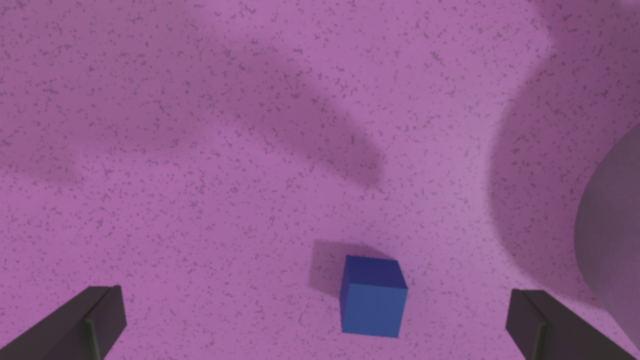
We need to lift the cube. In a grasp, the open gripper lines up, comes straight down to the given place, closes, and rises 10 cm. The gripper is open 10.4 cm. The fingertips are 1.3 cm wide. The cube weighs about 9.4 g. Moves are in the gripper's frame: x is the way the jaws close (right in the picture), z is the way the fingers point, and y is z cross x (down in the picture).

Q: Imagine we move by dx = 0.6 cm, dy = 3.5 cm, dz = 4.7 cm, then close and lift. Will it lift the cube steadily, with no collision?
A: Yes.
